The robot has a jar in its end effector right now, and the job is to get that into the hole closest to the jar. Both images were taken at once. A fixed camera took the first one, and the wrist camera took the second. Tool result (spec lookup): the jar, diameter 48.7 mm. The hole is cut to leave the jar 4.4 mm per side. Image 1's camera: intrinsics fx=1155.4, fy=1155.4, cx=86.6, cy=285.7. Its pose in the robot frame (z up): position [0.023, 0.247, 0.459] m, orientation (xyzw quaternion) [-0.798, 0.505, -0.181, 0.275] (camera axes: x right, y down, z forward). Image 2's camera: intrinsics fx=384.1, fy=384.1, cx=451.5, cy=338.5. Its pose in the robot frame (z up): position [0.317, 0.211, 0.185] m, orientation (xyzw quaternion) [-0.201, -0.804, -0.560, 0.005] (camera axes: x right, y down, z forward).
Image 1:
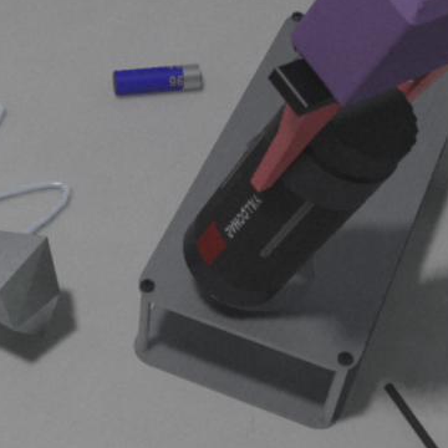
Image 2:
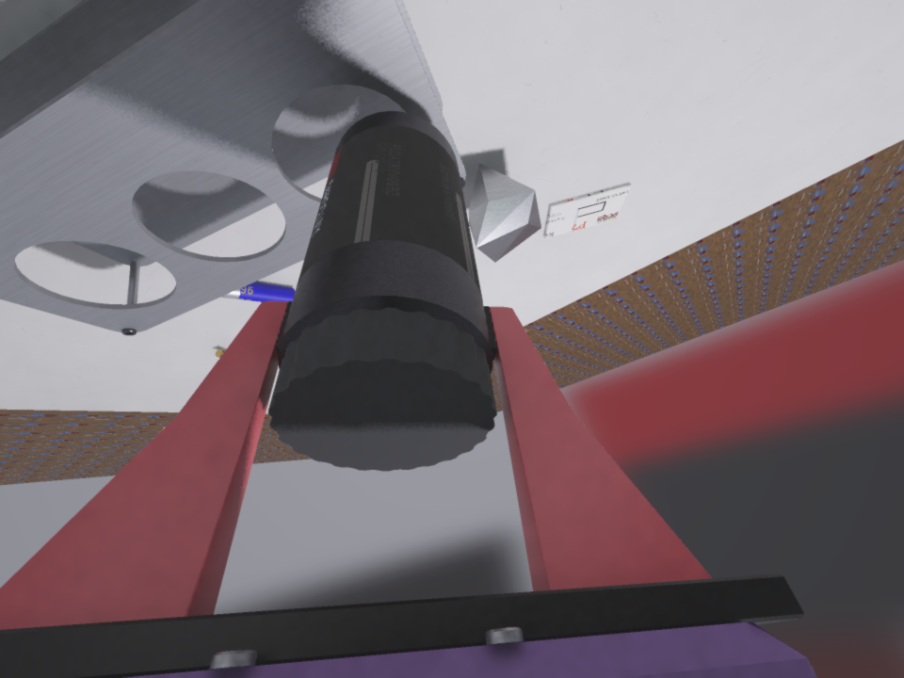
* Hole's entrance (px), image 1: [253, 261]
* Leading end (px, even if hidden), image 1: [230, 260]
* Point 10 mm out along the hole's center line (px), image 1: [256, 247]
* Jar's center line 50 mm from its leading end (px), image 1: [285, 198]
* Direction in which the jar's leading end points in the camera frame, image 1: [-0.34, 0.49, 0.80]
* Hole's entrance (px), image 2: [349, 155]
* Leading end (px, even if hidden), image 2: [397, 176]
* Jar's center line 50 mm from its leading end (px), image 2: [394, 252]
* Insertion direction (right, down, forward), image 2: [-0.23, -0.90, 0.37]
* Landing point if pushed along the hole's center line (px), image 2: [391, 151]
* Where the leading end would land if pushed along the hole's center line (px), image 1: [227, 280]

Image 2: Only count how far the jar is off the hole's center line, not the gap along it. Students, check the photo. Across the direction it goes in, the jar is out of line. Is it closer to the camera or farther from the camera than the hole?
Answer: Farther

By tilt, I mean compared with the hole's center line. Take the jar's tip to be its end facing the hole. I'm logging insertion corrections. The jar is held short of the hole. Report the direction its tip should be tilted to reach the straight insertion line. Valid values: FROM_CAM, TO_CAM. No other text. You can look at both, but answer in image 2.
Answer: TO_CAM

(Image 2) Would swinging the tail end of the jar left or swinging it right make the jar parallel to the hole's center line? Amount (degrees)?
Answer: Right, 8.9°

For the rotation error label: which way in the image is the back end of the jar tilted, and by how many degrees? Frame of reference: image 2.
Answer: Left, 8.9°
